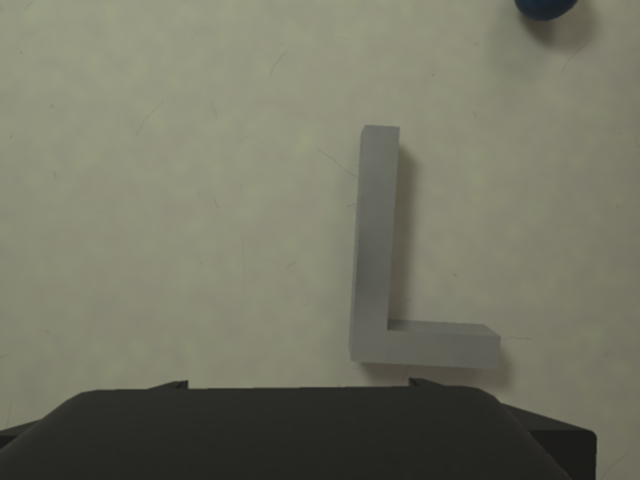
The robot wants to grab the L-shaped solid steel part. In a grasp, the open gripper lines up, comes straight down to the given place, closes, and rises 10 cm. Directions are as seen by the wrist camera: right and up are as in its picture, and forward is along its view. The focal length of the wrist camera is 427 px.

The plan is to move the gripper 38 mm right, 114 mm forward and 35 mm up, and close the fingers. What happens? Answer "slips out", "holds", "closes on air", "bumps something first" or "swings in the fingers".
holds
